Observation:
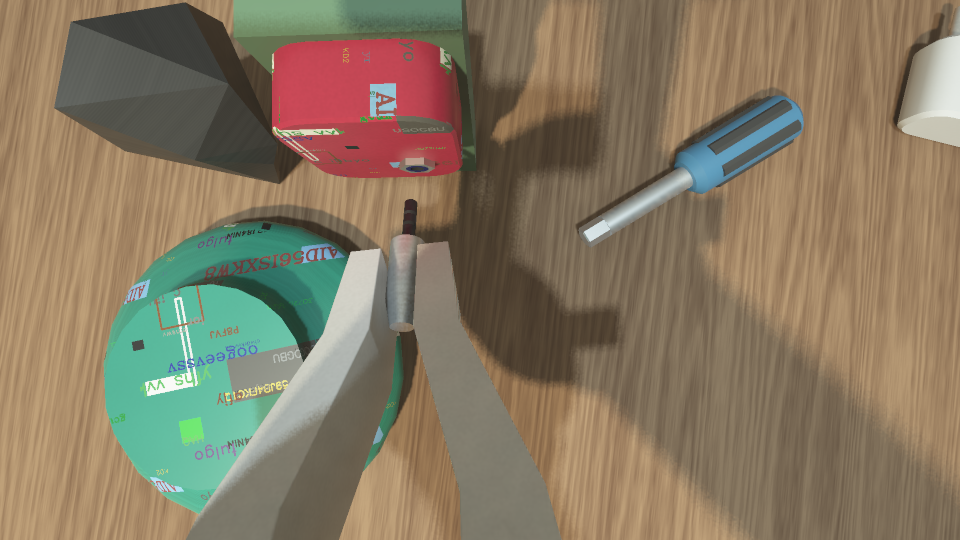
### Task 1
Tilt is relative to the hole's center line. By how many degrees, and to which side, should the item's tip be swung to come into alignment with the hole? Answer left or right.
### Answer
4 degrees, left
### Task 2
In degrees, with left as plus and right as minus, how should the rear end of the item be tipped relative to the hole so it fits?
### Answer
-4°
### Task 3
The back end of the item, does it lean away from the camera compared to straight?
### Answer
No
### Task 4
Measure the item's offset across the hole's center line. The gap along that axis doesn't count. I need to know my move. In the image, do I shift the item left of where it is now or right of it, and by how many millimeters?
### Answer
Right of it, 1.8 mm
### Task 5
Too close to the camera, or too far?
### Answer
Too far.
